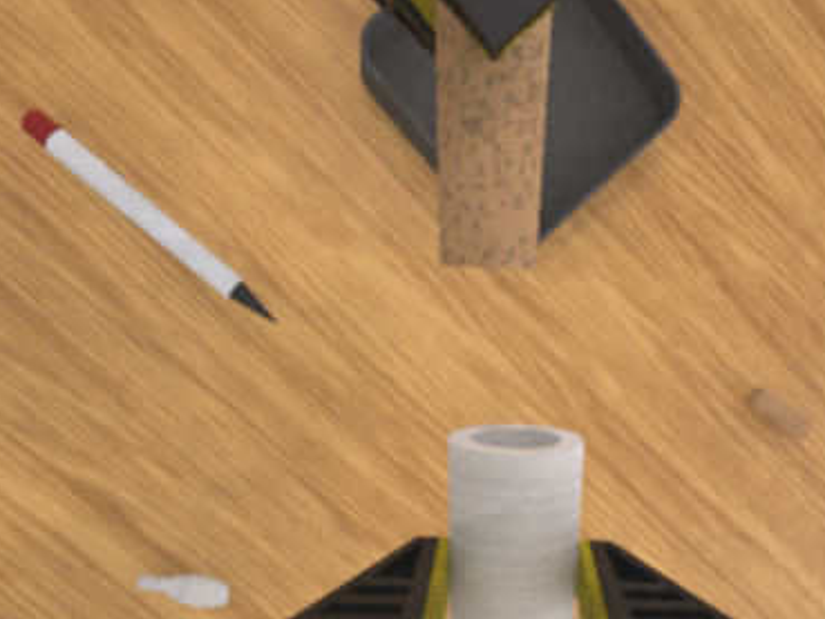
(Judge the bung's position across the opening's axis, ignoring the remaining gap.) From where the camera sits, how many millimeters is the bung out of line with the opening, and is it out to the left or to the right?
4.6 mm, to the left
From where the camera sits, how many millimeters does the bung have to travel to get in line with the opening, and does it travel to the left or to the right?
4.6 mm, to the right
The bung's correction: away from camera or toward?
Away from the camera.
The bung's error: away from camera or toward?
Toward the camera.
